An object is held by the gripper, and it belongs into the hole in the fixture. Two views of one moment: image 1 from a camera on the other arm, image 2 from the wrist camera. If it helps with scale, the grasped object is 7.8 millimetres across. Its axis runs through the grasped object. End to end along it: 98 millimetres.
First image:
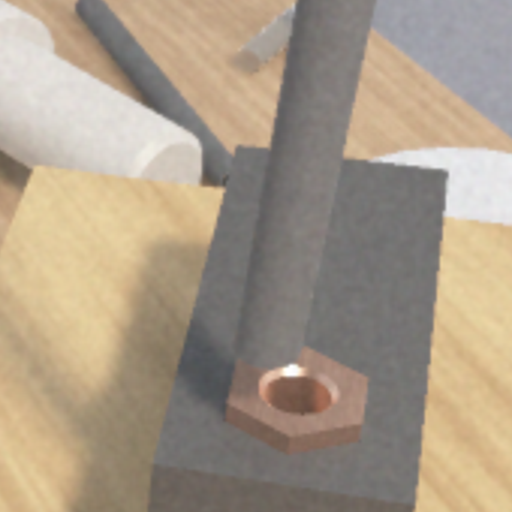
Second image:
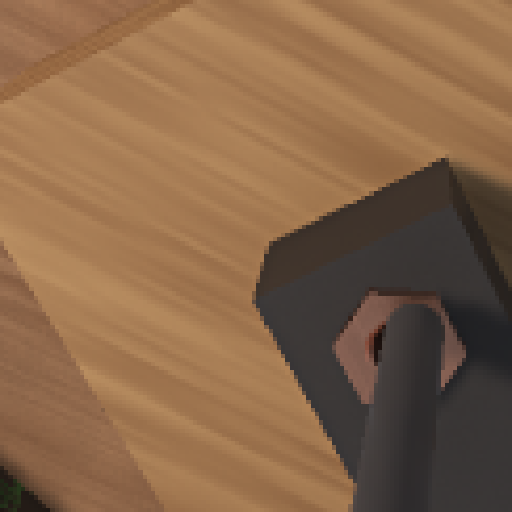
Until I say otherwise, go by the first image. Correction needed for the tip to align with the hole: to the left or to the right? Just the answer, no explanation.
right
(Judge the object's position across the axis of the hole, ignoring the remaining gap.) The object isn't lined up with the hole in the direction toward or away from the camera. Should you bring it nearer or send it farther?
Farther
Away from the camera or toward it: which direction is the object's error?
Toward the camera.
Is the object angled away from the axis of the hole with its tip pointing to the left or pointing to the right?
left
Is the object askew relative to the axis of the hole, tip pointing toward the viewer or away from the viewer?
away
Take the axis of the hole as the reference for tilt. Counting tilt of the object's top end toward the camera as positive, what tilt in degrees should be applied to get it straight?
-2°
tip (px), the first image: (266, 348)
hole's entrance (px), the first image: (298, 390)
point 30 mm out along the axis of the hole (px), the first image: (333, 176)
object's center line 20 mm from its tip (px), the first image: (295, 206)
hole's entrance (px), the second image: (399, 351)
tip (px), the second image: (414, 331)
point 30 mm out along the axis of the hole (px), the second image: (399, 431)
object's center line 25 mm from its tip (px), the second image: (406, 395)
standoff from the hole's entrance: 8.5 mm
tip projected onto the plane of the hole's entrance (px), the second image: (414, 312)
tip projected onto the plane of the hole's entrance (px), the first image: (258, 405)
